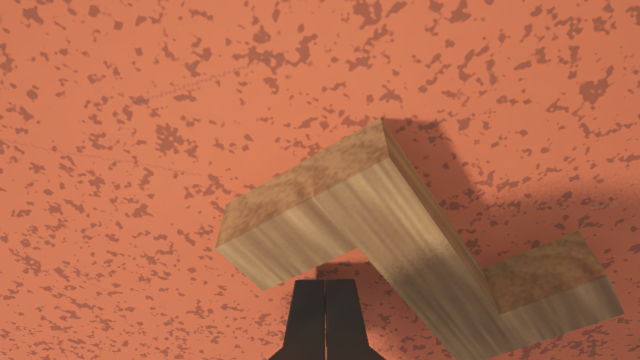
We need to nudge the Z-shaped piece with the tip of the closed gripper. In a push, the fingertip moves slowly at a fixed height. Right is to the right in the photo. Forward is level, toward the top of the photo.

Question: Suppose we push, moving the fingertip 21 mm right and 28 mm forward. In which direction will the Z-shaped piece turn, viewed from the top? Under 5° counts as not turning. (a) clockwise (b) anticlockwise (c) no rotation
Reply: a
